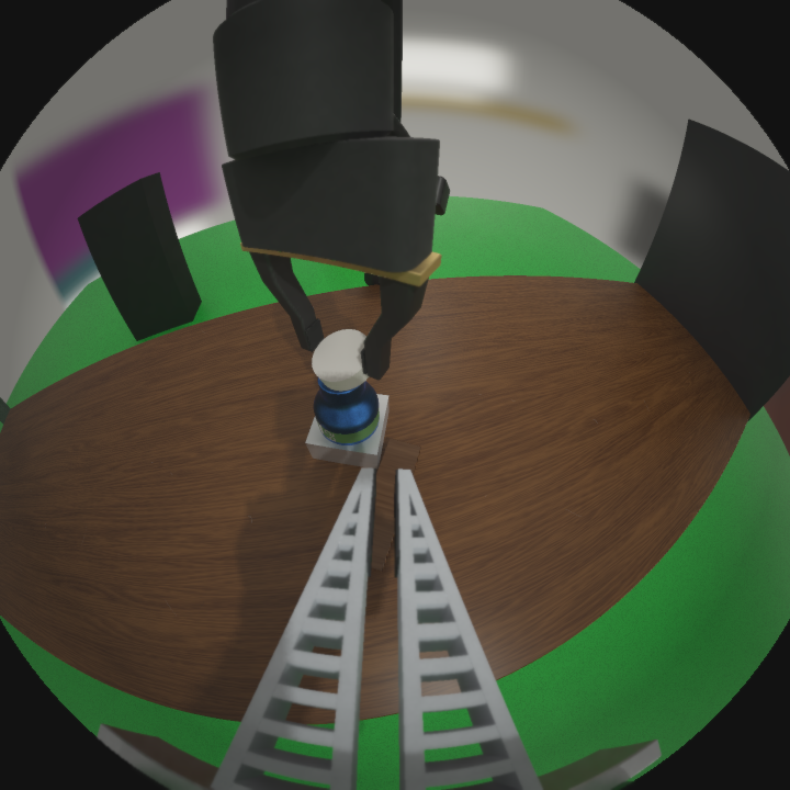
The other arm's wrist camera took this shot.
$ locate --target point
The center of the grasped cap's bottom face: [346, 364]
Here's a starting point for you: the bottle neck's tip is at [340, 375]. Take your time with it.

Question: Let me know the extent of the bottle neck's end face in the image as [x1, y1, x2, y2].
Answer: [318, 359, 363, 392]
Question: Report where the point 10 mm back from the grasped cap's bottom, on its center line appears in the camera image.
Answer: [341, 356]
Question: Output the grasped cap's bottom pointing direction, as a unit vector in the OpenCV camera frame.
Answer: [0.21, 0.44, 0.87]
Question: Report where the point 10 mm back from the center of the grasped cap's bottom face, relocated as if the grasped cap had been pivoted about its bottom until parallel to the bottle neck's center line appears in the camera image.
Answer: [345, 353]
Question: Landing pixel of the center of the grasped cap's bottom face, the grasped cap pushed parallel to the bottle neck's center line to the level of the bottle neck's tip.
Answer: [349, 378]
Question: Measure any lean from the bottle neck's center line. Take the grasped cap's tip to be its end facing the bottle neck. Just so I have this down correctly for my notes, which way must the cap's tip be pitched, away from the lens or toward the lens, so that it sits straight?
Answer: Toward
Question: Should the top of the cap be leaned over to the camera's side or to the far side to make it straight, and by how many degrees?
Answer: To the far side, 9 degrees.
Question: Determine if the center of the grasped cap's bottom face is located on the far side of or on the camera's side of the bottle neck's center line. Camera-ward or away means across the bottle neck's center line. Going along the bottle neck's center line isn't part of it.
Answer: camera's side
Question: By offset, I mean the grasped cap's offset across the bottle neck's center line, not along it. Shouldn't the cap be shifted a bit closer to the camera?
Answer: No
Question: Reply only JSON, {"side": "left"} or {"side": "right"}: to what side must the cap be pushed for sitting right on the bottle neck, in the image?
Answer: {"side": "left"}
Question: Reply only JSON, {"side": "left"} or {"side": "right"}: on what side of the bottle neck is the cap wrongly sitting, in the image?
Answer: {"side": "right"}
